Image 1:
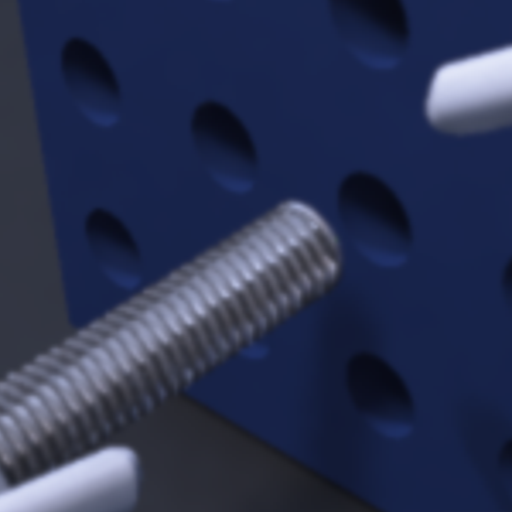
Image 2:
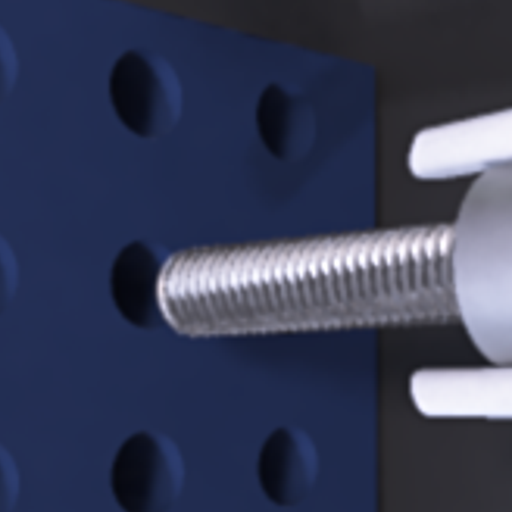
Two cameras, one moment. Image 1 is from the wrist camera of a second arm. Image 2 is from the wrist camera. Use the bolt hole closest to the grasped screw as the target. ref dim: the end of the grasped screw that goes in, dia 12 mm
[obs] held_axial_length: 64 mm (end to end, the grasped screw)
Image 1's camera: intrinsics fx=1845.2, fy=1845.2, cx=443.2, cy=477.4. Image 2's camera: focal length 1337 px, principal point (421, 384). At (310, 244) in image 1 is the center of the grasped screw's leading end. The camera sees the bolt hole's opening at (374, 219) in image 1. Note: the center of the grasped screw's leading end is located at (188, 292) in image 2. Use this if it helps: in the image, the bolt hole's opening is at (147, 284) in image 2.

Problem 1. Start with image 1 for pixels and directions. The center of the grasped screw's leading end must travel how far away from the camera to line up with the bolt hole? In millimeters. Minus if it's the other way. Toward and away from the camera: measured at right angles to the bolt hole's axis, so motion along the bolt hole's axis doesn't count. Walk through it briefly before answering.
Image 1: leading end at (310, 244), bolt hole at (374, 219)
Image 2: leading end at (188, 292), bolt hole at (147, 284)
Let g be the gap along the axis, d the offset away from image 1's camera, and s the offset downward in image 1
s ≈ -1.2 mm
In image 1 it looks 8.1 mm out along the axis: 0.79 g + 0.61 d = 8.1
In image 2 it looks 1.6 mm across the axis (down is positive): 0.83 d - 0.56 s = 1.6
Solving: g = 9.4 mm, d = 1.1 mm
=> -1.1

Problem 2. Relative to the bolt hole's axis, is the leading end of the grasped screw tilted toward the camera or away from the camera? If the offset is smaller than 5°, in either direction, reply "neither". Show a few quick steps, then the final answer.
If it were straight, the grasped screw would be seen about 55° from end-on
It's seen about 57° from end-on
Its back end leans 57 - 55 = 2° away from the camera, so its leading end points toward the camera
=> neither
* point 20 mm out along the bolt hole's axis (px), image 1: (255, 287)
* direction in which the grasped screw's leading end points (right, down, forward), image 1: [0.66, -0.52, 0.54]
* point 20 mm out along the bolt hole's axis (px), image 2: (241, 275)
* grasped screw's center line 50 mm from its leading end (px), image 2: (492, 269)
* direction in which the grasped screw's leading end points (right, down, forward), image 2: [-0.79, 0.01, 0.61]
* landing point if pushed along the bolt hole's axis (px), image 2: (146, 295)
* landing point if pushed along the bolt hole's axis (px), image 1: (364, 214)
